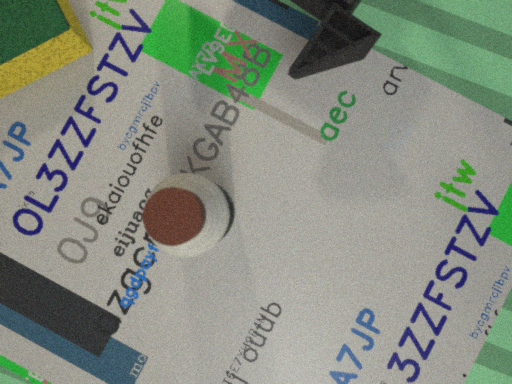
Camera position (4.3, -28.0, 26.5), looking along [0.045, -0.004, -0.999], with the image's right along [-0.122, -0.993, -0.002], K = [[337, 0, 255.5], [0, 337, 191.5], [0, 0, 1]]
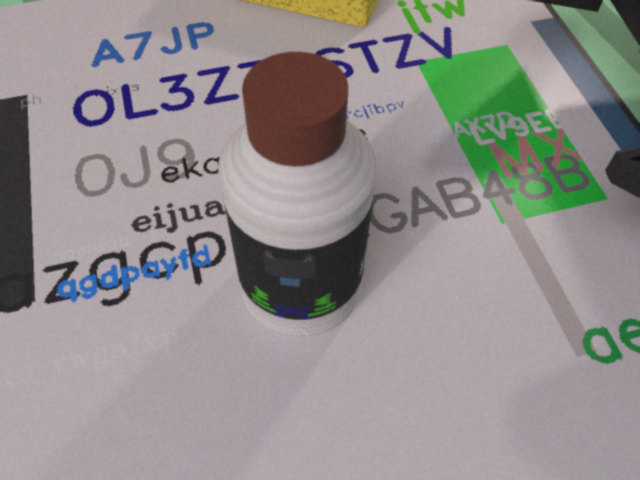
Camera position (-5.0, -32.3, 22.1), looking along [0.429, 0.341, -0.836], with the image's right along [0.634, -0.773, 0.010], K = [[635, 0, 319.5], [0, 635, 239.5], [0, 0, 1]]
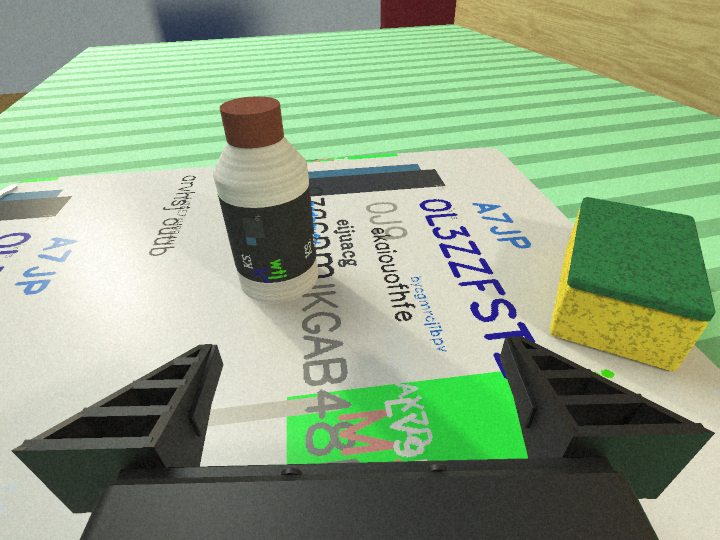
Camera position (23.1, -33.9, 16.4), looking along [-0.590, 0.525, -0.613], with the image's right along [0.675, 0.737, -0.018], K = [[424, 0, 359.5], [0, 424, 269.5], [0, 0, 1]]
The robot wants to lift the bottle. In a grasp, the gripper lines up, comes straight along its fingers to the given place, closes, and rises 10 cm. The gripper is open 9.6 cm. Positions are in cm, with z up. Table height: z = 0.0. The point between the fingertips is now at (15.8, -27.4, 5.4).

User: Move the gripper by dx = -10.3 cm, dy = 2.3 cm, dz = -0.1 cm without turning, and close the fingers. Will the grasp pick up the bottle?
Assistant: No
